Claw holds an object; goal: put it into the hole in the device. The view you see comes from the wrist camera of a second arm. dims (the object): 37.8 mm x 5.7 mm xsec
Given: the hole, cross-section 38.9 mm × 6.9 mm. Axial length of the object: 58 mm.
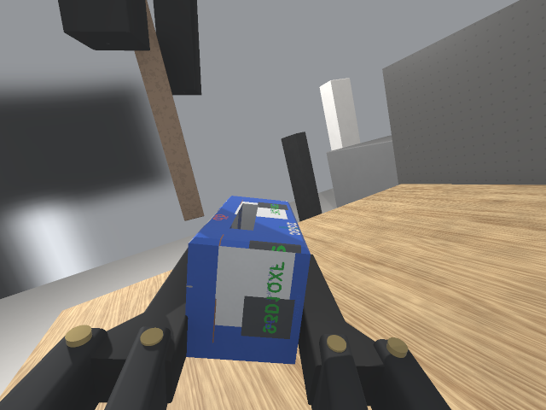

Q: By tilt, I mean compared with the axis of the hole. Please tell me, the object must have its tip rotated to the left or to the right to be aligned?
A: To the left.
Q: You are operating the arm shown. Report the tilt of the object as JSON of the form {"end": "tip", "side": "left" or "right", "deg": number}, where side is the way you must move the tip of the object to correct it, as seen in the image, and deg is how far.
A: {"end": "tip", "side": "left", "deg": 16.3}
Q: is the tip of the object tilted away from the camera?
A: yes
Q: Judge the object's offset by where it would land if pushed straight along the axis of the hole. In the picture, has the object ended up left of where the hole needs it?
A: Yes
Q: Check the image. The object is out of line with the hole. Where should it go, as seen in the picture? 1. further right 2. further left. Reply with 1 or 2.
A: 1
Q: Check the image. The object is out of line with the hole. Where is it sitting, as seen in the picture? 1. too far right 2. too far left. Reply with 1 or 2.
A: 2
